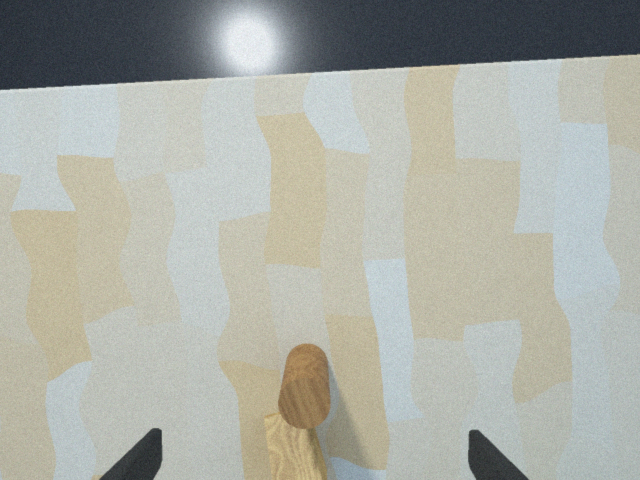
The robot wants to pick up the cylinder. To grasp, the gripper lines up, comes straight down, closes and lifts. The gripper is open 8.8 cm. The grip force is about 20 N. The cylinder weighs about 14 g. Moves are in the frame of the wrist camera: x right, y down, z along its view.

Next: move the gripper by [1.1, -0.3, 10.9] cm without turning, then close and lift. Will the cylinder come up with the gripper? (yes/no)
no

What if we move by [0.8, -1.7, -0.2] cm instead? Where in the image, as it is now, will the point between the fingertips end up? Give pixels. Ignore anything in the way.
[342, 387]

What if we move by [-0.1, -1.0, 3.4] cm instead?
[314, 377]

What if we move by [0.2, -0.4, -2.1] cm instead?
[321, 466]

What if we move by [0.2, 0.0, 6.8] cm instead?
[322, 376]
